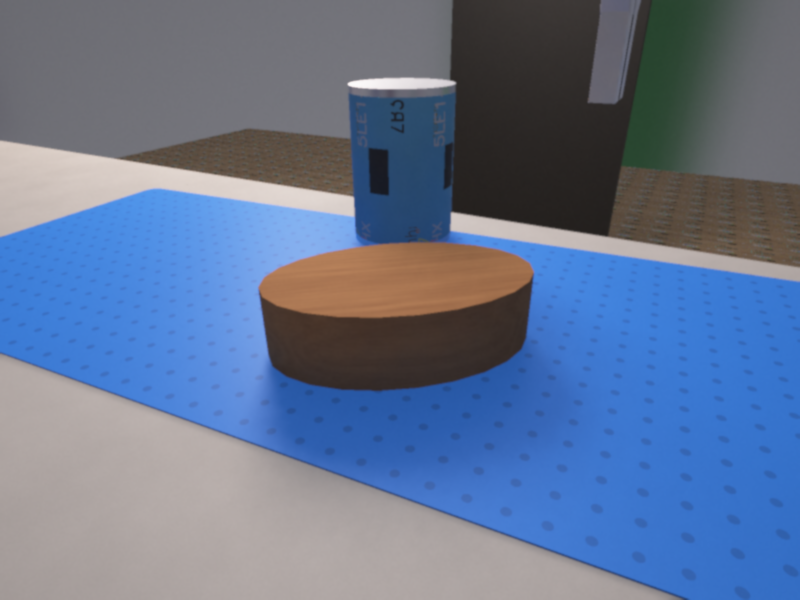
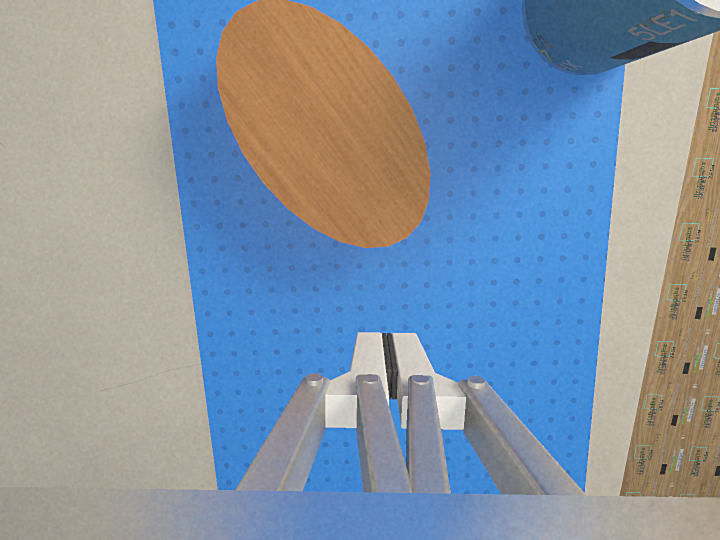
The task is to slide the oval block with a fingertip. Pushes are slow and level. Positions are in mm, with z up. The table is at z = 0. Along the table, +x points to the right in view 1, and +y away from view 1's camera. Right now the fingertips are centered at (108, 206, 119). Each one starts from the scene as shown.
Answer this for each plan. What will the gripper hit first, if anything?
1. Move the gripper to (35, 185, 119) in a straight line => Nothing
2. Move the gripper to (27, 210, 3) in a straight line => The oval block
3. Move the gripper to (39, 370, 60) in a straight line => The can
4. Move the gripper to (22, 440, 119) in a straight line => Nothing
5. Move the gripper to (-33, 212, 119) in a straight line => Nothing
